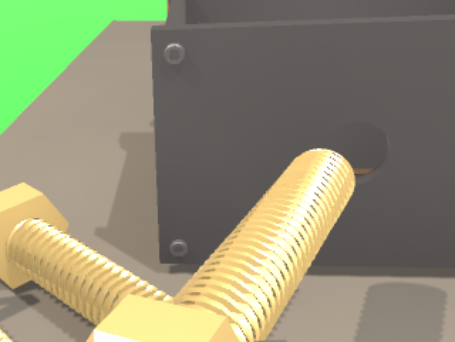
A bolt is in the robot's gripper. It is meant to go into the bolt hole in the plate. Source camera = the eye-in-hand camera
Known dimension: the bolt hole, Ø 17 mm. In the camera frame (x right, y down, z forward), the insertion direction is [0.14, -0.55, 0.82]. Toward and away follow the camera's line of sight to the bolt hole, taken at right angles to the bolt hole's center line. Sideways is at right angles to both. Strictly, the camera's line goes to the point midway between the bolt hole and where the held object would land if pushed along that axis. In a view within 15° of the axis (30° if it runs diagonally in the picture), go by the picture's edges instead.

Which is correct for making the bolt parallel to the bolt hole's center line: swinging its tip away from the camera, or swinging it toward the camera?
Toward
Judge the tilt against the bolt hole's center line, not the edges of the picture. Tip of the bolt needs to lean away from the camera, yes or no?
No
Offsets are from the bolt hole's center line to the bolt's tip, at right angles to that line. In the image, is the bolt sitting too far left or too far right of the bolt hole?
Left
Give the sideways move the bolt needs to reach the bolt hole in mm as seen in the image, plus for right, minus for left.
+8.6 mm
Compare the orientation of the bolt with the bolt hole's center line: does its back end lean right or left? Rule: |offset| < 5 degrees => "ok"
Left
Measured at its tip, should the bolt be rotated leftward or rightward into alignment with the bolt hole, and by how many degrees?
Leftward, 17°
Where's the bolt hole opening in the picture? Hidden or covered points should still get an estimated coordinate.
[353, 154]
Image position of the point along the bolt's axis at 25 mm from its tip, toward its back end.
[291, 220]
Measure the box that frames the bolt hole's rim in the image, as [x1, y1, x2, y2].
[318, 122, 390, 184]
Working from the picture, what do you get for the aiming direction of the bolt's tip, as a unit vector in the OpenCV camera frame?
[0.48, -0.43, 0.77]
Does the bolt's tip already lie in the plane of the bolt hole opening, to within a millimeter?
No
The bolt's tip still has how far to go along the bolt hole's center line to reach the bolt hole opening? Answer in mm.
12.6 mm
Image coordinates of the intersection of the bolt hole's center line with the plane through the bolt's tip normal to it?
[361, 177]
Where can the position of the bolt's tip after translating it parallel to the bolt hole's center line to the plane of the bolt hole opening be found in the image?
[316, 156]
